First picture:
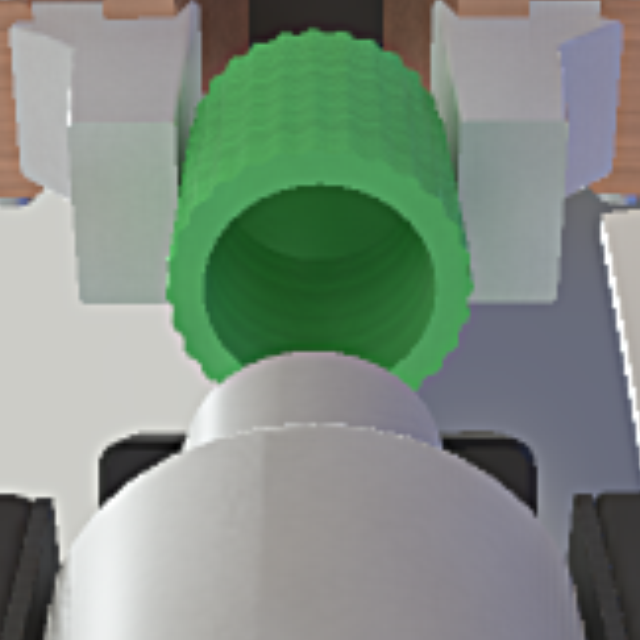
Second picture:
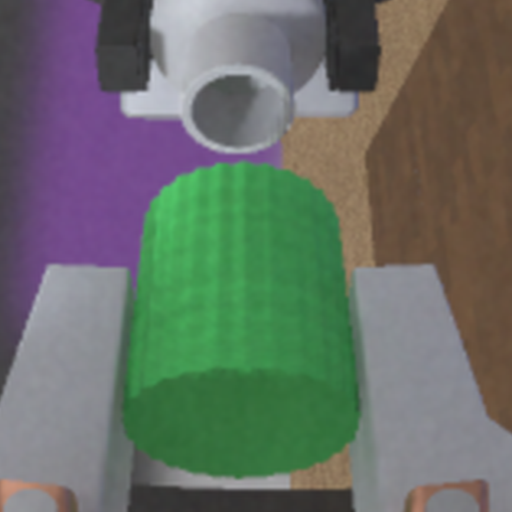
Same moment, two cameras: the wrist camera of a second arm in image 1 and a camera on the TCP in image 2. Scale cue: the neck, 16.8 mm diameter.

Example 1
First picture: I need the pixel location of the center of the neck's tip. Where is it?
(313, 460)

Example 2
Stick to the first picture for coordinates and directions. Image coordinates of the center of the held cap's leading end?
(319, 291)

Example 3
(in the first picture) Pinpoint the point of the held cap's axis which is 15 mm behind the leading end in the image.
(318, 209)

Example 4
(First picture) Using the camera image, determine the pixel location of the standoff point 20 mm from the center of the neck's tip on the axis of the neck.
(312, 313)

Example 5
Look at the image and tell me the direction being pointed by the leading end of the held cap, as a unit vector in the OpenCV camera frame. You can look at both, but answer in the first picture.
[0.01, 0.50, -0.87]

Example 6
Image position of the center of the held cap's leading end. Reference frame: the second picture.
(241, 232)

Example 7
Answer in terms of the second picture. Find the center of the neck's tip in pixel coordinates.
(237, 112)

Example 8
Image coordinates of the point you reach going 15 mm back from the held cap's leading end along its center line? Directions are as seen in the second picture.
(241, 331)

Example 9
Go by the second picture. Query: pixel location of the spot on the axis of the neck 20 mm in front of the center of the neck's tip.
(237, 210)

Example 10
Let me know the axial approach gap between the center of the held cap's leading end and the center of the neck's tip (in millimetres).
24.2

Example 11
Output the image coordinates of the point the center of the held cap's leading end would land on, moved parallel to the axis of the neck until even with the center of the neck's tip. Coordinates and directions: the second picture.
(241, 110)

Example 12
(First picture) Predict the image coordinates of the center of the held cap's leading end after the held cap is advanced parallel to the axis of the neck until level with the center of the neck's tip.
(322, 464)

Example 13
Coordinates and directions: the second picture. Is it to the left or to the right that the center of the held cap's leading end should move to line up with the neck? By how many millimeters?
0.6 mm left

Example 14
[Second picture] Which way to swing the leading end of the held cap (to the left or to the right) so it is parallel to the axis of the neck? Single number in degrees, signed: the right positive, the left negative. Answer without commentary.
0

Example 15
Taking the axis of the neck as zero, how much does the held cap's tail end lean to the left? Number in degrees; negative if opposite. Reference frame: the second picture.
0
